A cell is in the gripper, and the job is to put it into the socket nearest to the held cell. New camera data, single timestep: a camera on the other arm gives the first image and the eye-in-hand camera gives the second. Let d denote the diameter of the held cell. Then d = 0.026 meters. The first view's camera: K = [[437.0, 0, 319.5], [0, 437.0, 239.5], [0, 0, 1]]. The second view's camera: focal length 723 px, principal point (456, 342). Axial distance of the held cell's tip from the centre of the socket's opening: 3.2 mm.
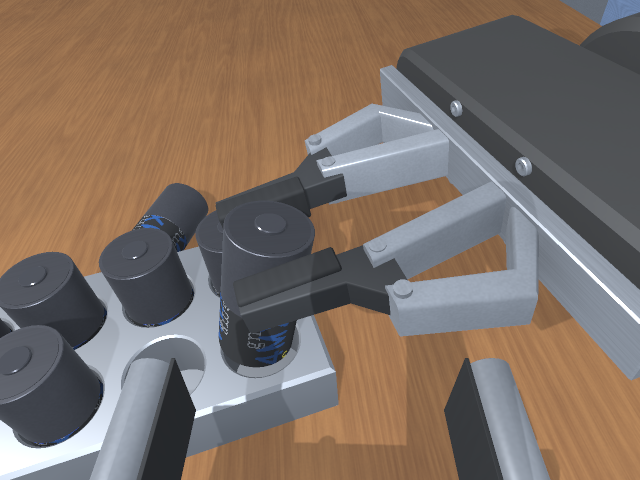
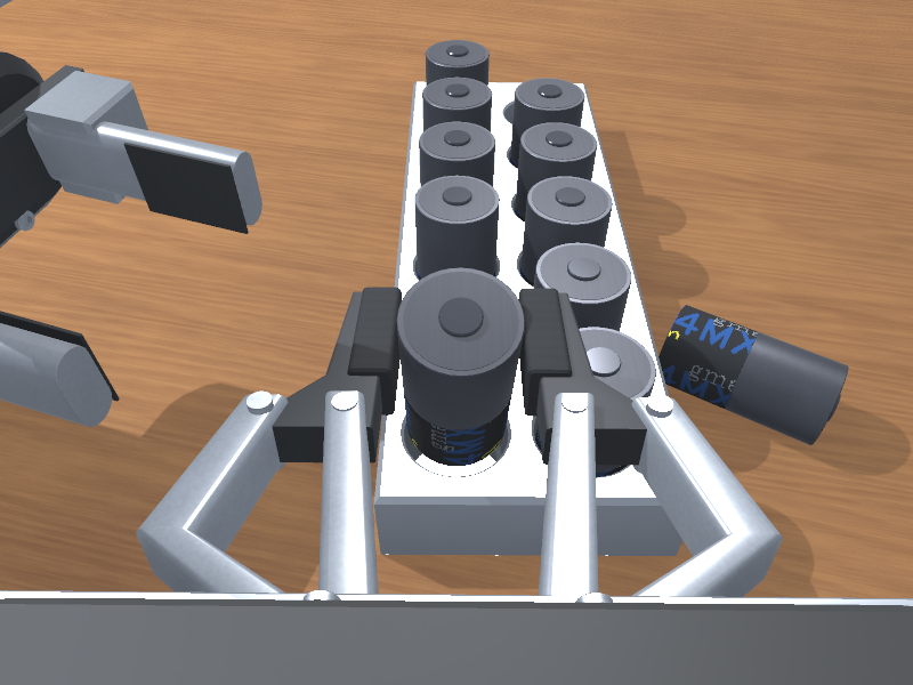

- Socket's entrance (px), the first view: (260, 340)
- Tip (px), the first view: (256, 336)
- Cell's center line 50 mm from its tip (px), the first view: (270, 225)
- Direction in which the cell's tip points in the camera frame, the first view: [-0.17, 0.77, 0.62]
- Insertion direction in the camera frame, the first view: [0.07, 0.72, 0.69]
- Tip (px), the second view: (456, 419)
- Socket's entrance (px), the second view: (456, 430)
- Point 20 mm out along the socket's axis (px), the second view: (456, 380)
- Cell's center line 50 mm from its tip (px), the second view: (460, 318)
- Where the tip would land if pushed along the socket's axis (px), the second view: (456, 427)
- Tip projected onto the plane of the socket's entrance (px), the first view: (257, 341)
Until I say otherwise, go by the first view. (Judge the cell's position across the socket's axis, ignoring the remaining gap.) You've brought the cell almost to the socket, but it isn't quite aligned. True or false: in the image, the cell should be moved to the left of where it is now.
False
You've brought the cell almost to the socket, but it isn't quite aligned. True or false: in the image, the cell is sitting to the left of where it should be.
True
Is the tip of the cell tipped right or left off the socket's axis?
Left
